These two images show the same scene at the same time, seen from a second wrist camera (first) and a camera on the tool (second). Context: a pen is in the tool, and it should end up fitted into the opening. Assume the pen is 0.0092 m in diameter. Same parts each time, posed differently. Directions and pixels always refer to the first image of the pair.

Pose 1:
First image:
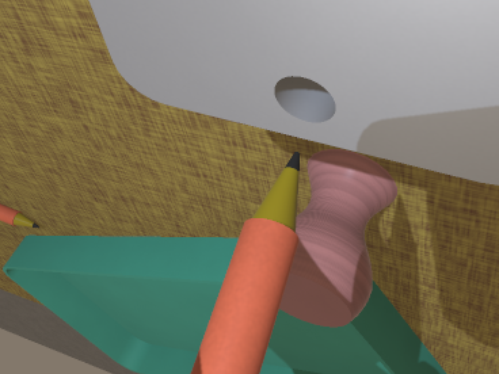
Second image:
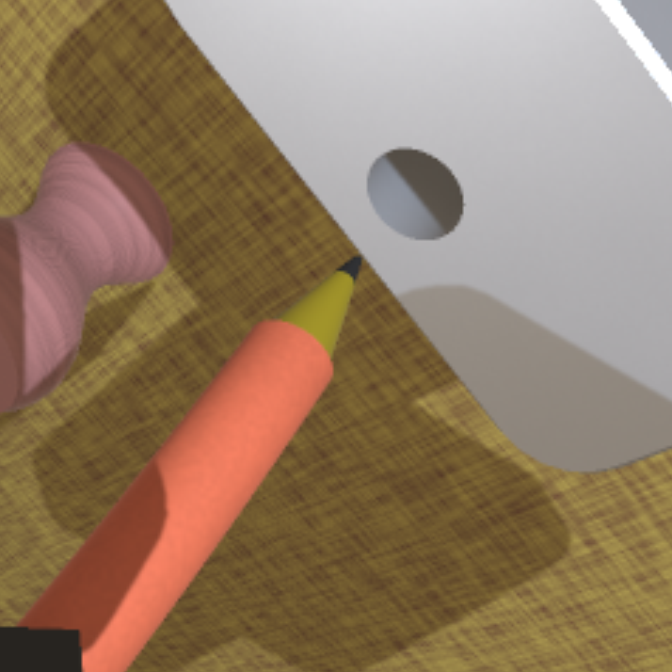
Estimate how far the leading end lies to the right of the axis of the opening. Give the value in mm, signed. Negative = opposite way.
2.9
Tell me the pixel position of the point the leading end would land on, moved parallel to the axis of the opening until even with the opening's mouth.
(312, 121)

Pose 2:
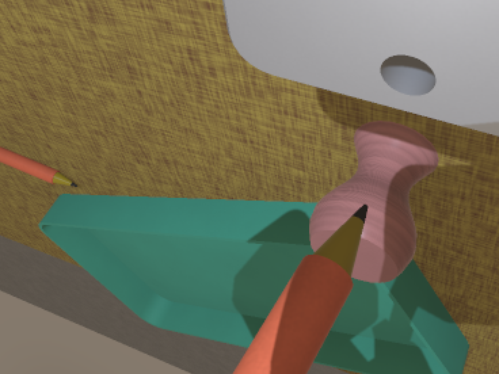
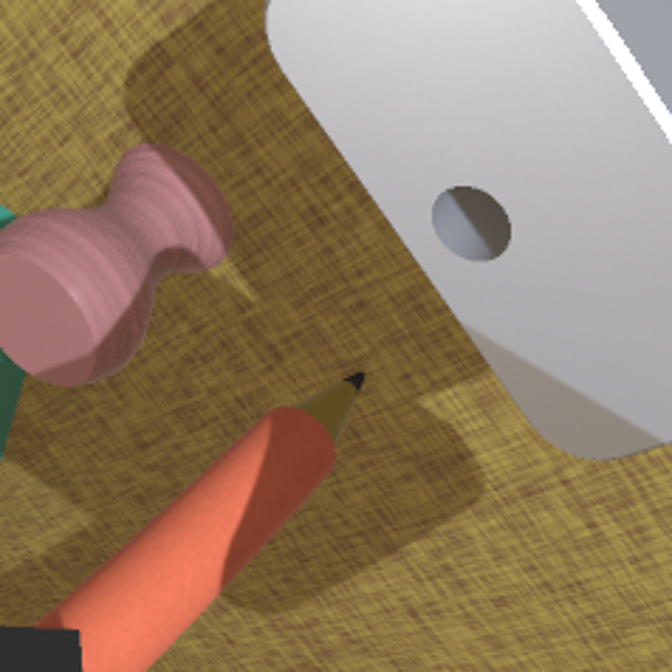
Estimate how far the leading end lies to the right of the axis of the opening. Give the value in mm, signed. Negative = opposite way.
1.9
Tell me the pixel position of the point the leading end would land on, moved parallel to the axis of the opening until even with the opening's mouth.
(414, 84)
